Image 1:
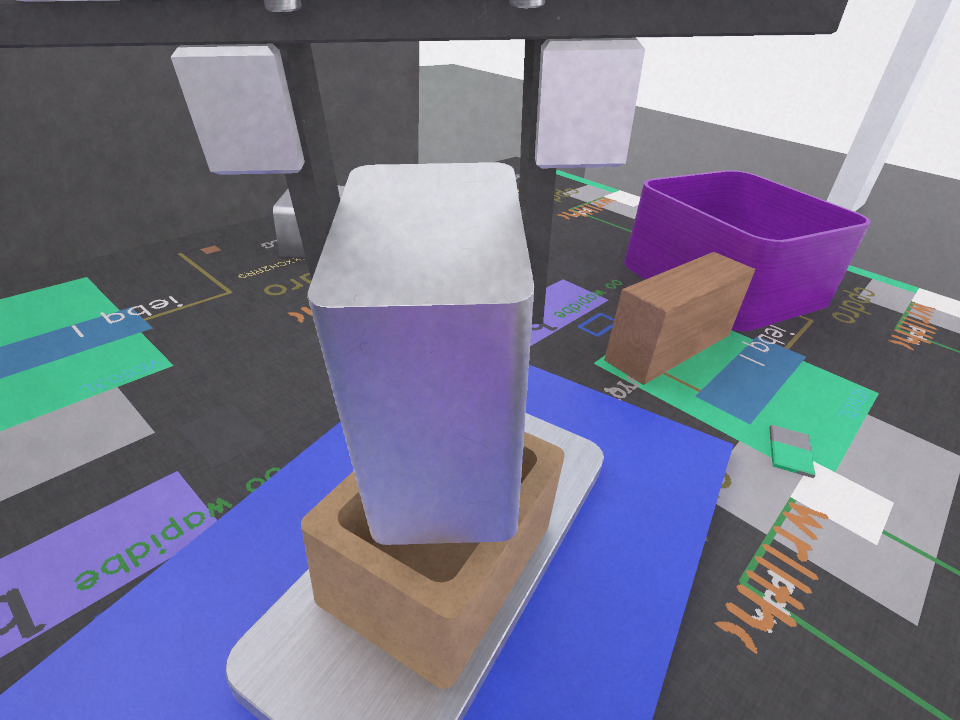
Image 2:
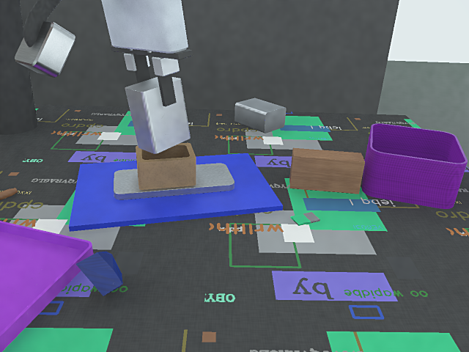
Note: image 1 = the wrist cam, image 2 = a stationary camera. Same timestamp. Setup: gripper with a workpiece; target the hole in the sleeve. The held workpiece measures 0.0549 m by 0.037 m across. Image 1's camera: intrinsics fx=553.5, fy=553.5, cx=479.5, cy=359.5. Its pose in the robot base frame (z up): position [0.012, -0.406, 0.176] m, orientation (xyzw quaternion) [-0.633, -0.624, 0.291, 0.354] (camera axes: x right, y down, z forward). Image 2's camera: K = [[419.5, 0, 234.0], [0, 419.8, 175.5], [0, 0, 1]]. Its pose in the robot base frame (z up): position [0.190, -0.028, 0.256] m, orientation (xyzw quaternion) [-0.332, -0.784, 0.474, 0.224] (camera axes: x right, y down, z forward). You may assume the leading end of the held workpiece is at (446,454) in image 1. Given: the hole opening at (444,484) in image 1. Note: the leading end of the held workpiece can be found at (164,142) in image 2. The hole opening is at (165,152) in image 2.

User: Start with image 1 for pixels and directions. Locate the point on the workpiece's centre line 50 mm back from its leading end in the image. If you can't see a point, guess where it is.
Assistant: (434,312)
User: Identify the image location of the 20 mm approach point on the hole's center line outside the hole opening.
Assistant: (447,434)
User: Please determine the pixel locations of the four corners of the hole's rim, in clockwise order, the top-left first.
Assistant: (329,519), (443,409), (542,454), (446,589)
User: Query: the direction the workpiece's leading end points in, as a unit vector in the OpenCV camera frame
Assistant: [0.01, 0.74, 0.67]
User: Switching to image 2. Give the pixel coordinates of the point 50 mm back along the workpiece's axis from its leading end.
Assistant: (156,102)
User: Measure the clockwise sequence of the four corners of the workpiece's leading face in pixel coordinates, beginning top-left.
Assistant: (136,147), (173,131), (192,137), (155,154)
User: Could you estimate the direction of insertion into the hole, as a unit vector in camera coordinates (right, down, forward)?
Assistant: [-0.04, 0.89, 0.45]
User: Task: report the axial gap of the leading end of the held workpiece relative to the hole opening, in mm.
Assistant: 12.5 mm
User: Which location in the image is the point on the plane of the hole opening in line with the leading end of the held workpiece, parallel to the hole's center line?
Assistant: (165,152)
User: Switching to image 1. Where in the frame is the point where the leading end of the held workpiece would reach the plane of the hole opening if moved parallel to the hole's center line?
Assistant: (444,484)
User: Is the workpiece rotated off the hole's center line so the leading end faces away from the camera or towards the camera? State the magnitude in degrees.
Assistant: Away, 7 degrees
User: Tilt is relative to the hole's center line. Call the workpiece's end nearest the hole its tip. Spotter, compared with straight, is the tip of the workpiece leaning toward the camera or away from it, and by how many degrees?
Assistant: Away from the camera, 7°
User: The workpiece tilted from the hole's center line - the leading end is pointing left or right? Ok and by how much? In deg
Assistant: Right, 5 degrees
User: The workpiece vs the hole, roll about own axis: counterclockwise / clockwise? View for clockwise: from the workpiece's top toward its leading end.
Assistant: Counterclockwise
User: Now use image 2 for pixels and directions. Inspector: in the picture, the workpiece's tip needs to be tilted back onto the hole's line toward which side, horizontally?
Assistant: Left
